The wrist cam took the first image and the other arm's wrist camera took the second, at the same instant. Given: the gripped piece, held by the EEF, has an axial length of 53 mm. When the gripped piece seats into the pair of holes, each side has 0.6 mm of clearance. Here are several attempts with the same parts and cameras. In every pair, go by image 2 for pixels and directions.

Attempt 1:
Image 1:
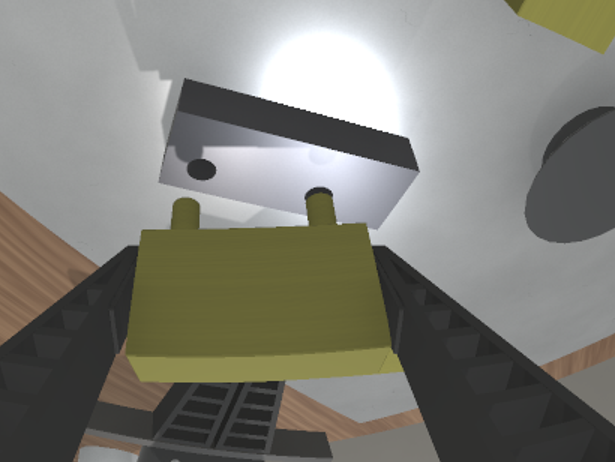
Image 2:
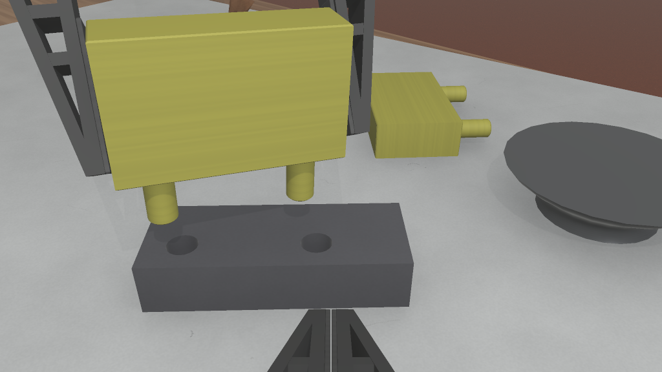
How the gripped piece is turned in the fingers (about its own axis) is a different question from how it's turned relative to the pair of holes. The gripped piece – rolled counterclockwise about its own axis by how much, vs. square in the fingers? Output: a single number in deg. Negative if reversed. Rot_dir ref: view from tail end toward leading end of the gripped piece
1
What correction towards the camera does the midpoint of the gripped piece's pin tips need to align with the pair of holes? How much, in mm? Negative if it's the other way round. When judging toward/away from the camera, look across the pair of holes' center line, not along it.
3.4
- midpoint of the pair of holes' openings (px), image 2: (249, 243)
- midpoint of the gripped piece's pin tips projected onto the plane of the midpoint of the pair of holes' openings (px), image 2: (238, 238)
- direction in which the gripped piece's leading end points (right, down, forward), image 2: [-0.04, 0.84, 0.54]
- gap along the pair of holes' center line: 12.0 mm

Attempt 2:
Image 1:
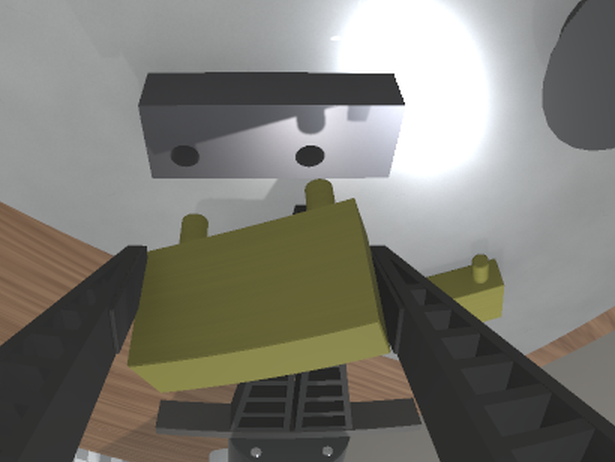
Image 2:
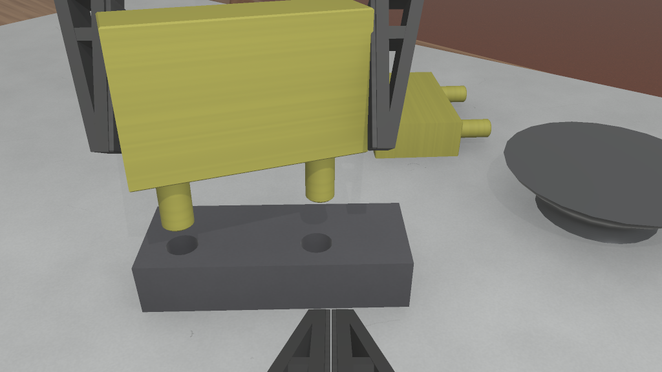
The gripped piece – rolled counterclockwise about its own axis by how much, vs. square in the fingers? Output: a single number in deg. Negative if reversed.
21
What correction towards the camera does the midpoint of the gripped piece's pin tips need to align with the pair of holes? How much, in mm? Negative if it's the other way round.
-5.5
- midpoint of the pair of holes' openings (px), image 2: (249, 243)
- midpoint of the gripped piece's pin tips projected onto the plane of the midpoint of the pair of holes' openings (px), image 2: (256, 254)
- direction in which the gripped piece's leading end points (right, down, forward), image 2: [-0.01, 0.88, 0.48]
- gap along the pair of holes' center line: 16.0 mm
